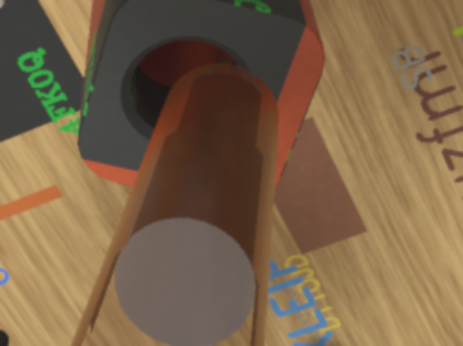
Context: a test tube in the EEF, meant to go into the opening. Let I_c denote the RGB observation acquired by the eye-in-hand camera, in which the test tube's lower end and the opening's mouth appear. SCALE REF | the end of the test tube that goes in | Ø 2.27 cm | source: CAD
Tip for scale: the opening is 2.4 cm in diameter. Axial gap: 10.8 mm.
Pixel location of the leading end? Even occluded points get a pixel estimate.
(221, 116)
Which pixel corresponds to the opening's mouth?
(187, 94)
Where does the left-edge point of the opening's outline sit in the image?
(130, 98)
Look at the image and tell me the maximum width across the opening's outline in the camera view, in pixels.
115
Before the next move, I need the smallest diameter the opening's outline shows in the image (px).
97
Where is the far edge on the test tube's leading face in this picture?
(223, 165)
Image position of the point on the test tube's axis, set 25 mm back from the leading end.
(210, 164)
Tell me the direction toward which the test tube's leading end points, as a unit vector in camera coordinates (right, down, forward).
[0.16, -0.21, 0.96]
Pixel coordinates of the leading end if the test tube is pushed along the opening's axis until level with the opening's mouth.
(218, 87)
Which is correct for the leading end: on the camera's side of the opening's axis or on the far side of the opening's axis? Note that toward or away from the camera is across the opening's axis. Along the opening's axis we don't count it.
Camera's side
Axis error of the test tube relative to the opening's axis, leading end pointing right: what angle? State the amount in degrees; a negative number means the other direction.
7
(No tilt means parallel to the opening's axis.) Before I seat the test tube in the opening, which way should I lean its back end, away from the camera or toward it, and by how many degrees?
Away from the camera, by 15 degrees.
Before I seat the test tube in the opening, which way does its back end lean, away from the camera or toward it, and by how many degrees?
Toward the camera, by 15 degrees.
